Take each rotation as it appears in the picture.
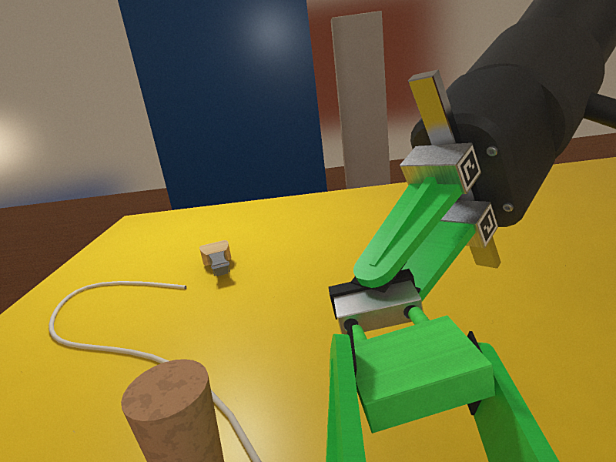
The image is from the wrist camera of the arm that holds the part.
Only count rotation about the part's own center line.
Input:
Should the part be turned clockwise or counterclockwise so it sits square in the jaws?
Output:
clockwise
